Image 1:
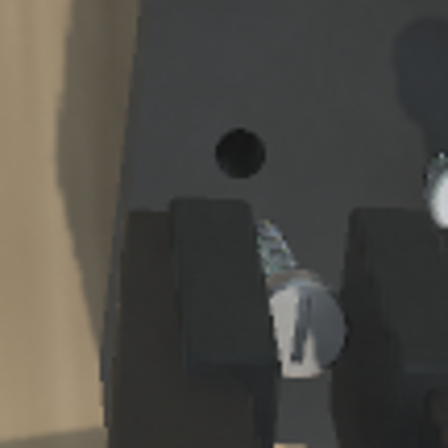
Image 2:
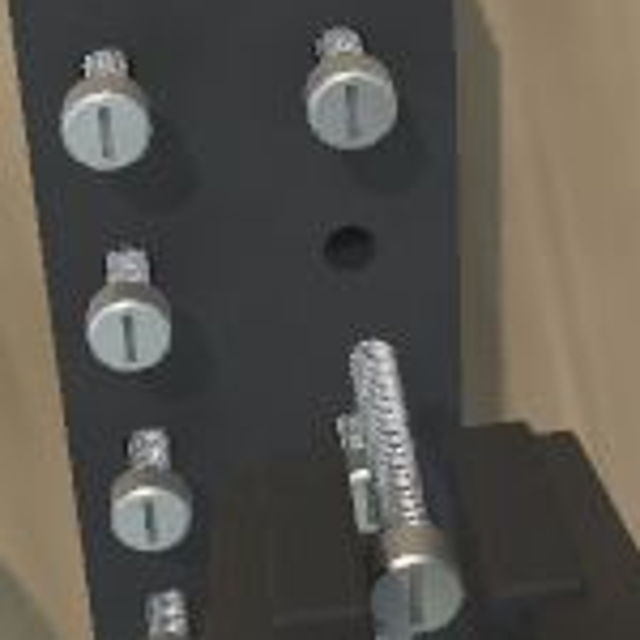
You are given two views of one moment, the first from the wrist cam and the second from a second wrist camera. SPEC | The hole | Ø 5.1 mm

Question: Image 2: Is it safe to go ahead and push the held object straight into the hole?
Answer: No. Shift the held object 3.4 mm farther from the camera. Then push it straight in.
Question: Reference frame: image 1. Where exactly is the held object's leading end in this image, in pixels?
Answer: (260, 241)
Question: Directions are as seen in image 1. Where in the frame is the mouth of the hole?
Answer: (240, 154)
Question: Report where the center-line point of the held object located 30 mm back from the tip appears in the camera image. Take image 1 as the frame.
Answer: (299, 327)
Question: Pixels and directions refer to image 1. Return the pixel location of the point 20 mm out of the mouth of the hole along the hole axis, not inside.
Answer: (259, 196)
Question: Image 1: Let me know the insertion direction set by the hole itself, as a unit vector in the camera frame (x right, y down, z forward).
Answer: [-0.02, -0.14, 0.99]
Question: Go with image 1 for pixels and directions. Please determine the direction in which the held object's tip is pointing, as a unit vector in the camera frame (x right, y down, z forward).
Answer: [-0.02, -0.12, 0.99]
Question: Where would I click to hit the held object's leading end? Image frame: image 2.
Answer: (372, 357)
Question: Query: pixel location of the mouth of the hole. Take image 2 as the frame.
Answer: (350, 249)
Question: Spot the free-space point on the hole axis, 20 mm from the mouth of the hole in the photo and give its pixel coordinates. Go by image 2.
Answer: (371, 368)
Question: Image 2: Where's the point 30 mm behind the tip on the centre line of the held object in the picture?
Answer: (414, 590)
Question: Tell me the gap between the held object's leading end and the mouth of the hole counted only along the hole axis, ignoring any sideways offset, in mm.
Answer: 23.1 mm
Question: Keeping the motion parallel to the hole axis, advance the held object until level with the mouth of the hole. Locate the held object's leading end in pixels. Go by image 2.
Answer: (346, 218)
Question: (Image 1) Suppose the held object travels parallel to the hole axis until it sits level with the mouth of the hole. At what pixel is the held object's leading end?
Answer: (237, 187)
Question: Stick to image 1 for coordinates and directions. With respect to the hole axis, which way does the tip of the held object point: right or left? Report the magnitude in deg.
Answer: 0 deg
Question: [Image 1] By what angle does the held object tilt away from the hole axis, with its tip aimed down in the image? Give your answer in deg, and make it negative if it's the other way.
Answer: 1
